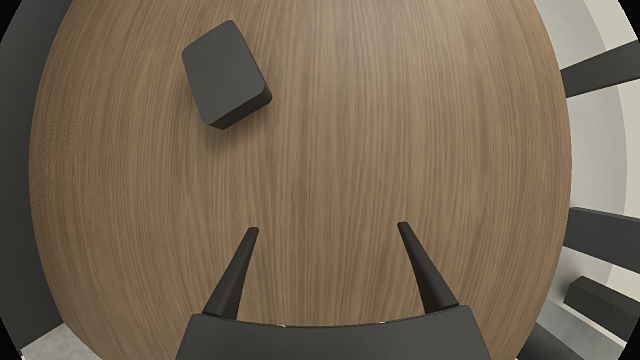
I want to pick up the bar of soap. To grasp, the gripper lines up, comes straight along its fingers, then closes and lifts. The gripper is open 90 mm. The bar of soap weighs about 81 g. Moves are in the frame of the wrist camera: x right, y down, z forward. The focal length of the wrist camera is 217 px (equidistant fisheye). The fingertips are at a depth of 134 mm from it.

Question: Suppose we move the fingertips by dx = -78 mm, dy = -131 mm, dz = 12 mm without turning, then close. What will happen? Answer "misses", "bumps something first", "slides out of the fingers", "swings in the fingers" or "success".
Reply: success

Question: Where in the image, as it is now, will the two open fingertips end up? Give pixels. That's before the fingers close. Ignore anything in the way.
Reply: (185, 68) and (283, 48)

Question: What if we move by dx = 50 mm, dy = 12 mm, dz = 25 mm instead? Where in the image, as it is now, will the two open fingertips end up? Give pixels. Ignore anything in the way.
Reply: (333, 238) and (440, 229)
